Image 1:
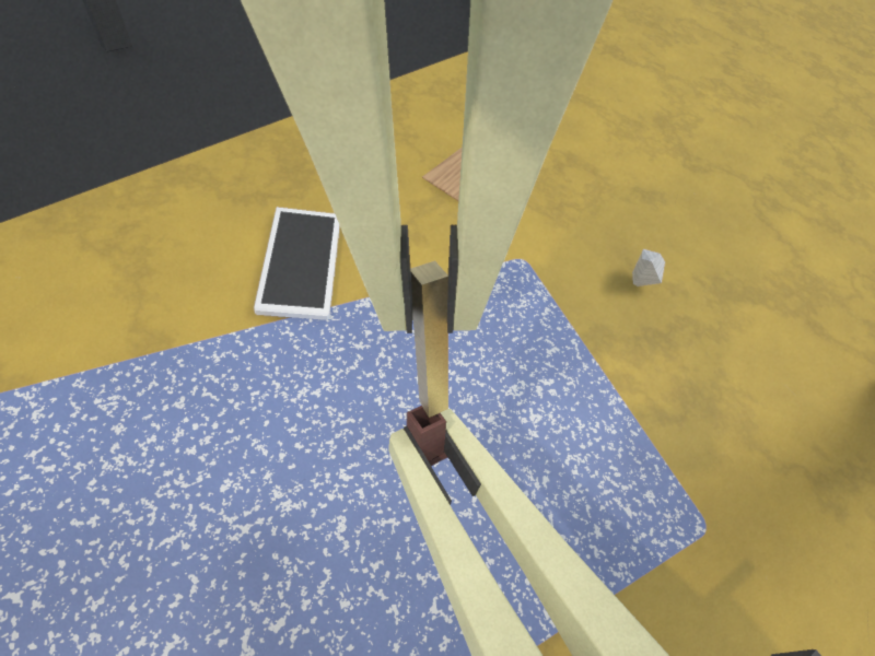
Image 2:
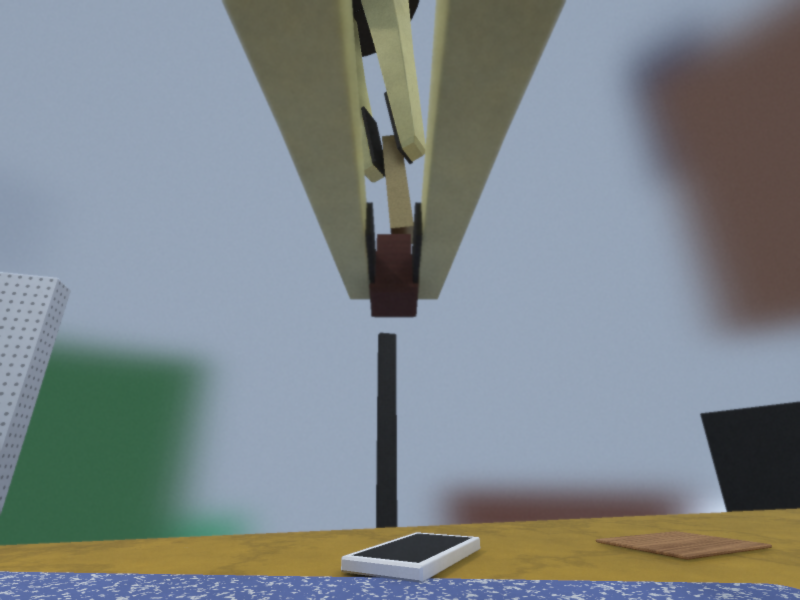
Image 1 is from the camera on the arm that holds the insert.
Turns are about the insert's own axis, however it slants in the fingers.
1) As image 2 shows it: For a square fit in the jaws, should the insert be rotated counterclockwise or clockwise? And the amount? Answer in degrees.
counterclockwise, 26.5°
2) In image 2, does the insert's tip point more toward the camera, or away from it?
toward
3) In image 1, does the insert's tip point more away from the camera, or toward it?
away
